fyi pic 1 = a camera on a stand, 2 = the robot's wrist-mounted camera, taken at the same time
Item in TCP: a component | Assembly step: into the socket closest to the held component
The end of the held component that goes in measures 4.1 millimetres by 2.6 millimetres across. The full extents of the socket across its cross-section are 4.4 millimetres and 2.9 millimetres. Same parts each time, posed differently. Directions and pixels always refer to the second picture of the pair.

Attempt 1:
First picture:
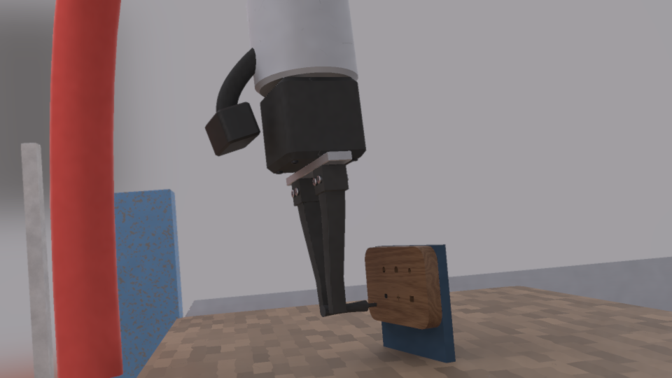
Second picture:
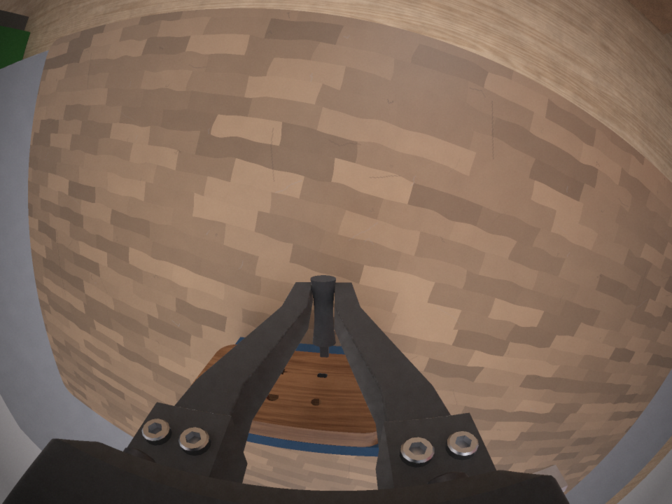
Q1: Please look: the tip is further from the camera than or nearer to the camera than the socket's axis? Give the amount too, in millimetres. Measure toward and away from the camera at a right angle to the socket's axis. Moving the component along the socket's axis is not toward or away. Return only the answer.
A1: 4.8 mm further
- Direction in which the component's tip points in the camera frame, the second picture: [0.00, 0.96, 0.28]

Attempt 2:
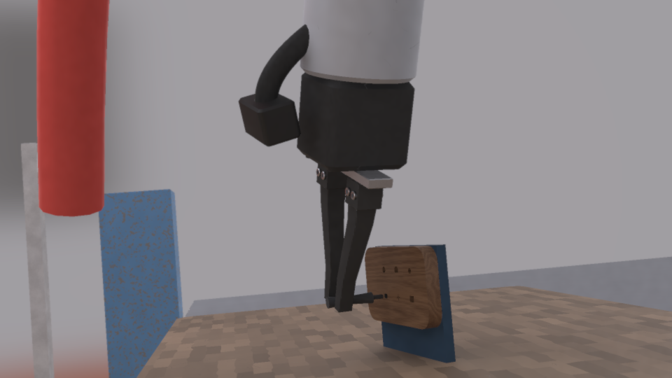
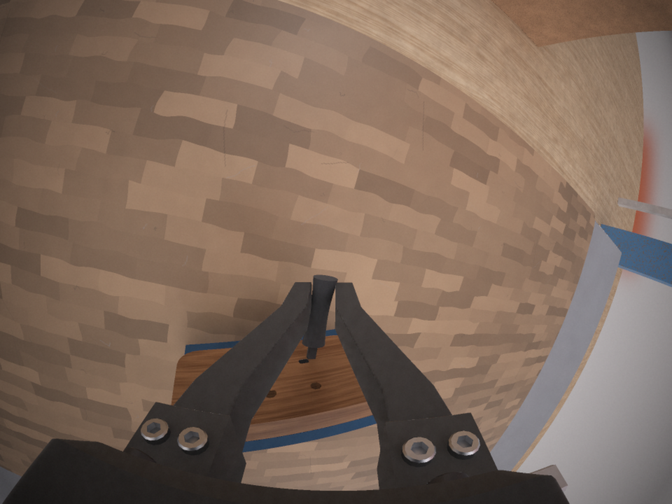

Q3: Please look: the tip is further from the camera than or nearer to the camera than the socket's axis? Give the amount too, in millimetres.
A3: 1.2 mm further
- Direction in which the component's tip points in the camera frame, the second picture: [-0.18, 0.97, 0.19]

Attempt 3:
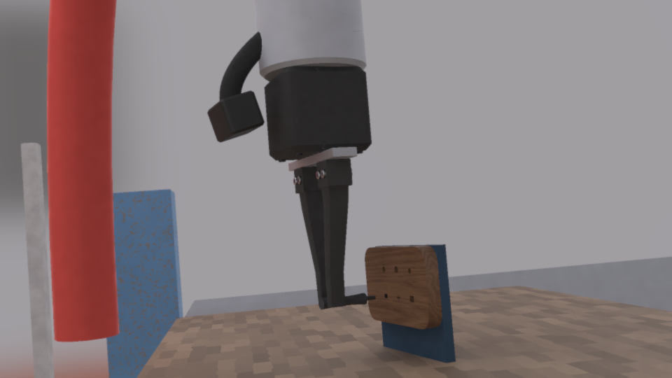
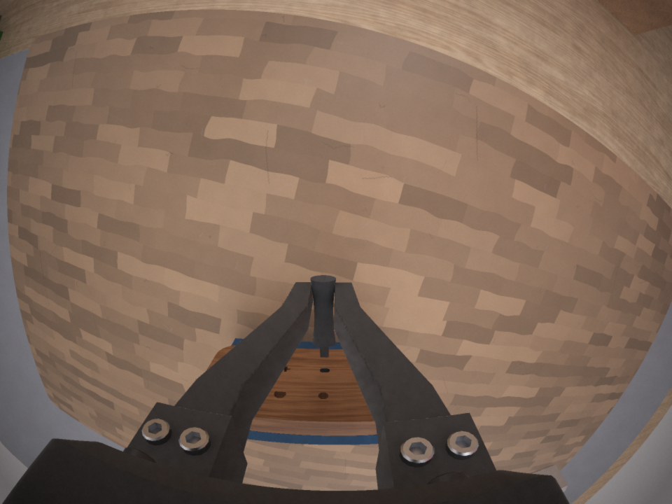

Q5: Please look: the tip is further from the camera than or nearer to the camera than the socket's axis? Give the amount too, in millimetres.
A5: 0.0 mm
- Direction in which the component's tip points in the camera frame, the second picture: [0.00, 0.96, 0.28]

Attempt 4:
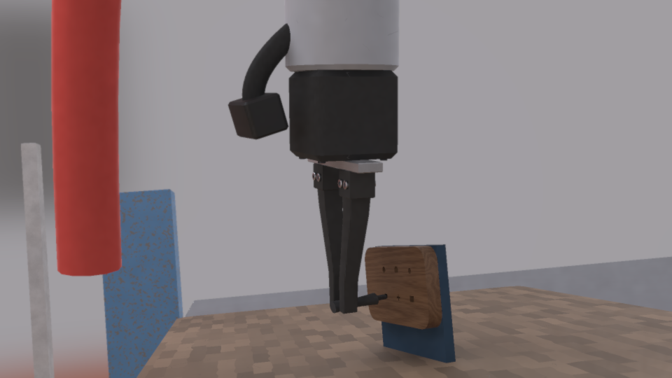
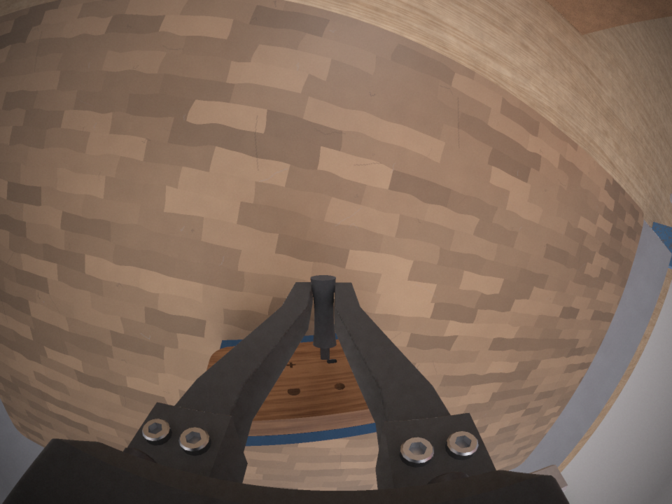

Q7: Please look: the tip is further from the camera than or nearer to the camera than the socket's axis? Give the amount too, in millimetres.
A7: 0.5 mm nearer
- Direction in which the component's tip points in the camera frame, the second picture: [0.01, 0.98, 0.21]

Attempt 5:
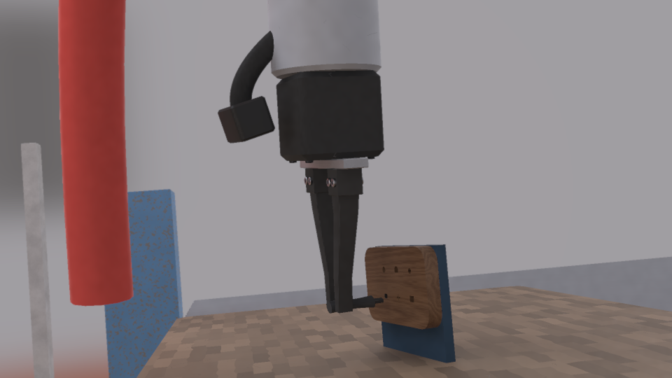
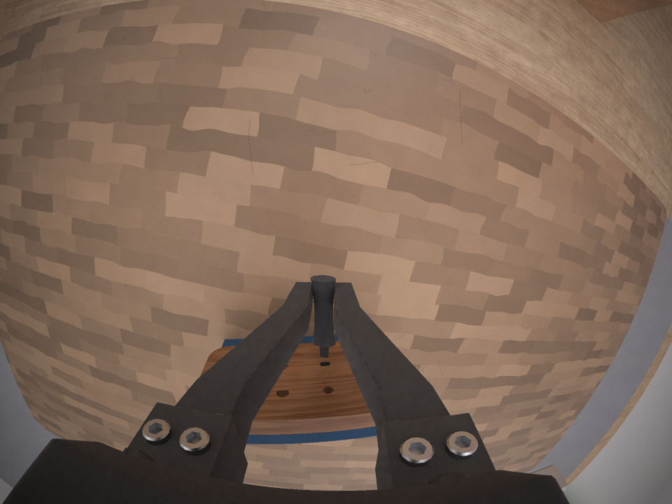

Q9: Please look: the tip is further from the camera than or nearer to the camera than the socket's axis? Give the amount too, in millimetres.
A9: 2.4 mm further
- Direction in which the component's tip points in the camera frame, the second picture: [0.00, 0.96, 0.28]
